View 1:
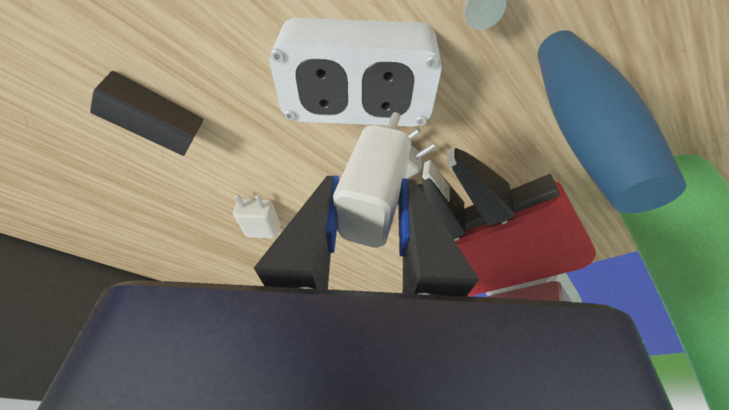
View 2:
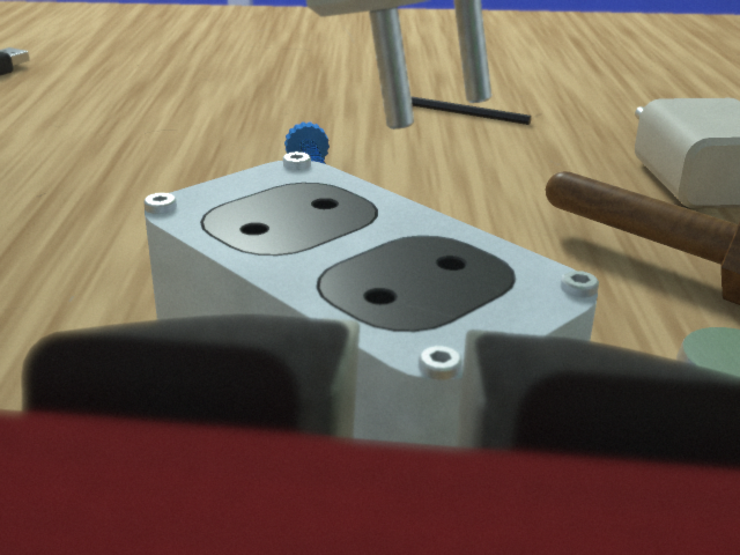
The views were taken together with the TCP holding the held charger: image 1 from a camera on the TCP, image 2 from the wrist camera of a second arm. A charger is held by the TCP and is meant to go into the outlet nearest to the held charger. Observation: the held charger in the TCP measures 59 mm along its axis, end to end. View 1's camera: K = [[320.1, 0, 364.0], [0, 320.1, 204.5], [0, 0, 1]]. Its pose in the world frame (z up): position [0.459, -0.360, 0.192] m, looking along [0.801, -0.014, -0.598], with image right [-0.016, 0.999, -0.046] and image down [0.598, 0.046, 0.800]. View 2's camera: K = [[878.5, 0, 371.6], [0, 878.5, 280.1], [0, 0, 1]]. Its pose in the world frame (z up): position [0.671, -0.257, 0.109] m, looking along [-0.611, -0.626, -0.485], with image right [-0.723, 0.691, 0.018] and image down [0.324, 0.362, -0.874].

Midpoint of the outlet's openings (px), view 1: (387, 92)
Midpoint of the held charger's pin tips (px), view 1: (394, 130)
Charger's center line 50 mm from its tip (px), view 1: (366, 207)
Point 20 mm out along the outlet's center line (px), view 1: (387, 114)
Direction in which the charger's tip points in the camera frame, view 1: [0.29, -0.77, 0.57]
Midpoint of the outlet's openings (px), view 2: (417, 278)
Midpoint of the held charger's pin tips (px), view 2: (441, 113)
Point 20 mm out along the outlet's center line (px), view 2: (422, 178)
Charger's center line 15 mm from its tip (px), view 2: (429, 19)
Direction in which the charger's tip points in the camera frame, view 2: [0.16, 0.93, 0.33]
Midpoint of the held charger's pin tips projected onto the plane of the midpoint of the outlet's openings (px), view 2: (431, 287)
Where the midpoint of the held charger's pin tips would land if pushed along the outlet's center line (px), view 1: (393, 92)
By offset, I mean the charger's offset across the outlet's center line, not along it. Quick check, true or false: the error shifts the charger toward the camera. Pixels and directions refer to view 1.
False
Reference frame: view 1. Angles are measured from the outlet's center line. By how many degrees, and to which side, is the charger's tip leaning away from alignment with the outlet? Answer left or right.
14 degrees, right
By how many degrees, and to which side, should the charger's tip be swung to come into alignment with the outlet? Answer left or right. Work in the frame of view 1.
14 degrees, left
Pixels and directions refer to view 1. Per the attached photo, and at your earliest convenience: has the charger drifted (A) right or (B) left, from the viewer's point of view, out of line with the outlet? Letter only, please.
A
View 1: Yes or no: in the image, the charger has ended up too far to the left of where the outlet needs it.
No
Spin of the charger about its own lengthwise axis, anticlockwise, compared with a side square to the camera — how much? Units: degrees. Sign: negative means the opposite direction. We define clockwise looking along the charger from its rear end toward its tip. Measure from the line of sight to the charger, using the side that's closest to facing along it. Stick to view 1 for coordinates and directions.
+11
